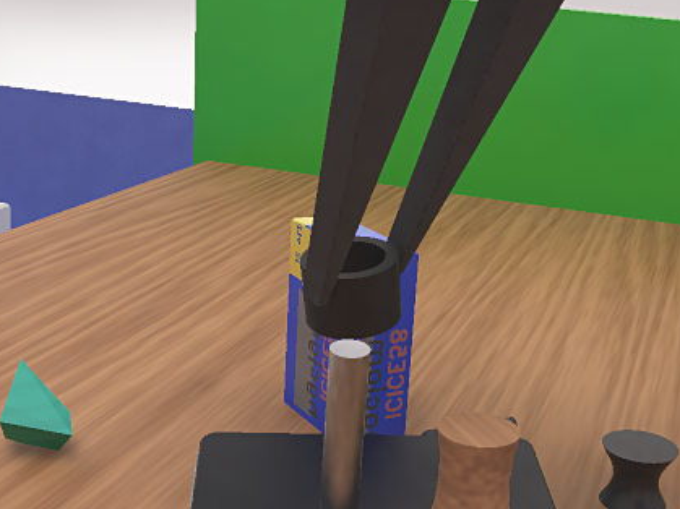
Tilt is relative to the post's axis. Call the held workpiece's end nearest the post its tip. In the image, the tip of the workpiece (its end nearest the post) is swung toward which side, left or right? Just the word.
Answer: right
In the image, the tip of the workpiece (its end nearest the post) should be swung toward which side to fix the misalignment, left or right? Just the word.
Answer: left
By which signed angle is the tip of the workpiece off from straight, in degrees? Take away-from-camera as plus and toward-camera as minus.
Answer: +4°
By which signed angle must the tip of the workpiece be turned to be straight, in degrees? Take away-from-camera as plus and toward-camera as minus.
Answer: -4°
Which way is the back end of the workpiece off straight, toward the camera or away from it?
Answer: Toward the camera, by 4°.
